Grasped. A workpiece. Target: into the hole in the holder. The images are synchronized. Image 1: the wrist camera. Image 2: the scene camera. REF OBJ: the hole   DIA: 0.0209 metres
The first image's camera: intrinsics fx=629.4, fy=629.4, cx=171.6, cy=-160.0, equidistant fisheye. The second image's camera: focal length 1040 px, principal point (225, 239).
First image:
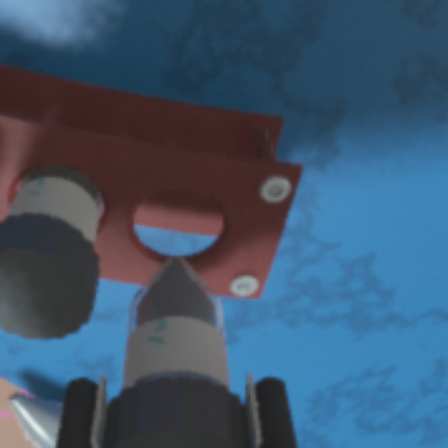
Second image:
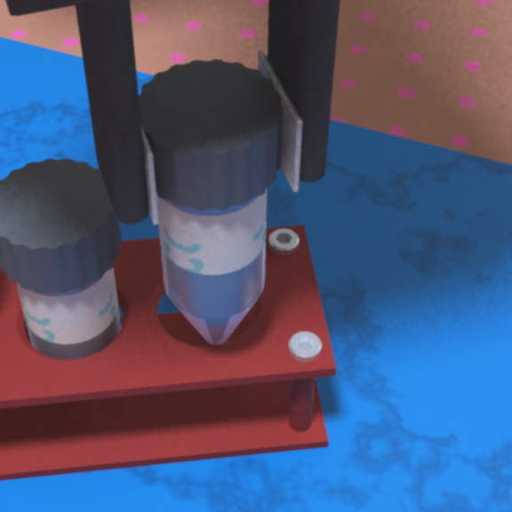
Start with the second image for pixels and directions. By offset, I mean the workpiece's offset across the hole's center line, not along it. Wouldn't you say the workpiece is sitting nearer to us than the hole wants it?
Yes
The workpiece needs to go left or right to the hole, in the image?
Left
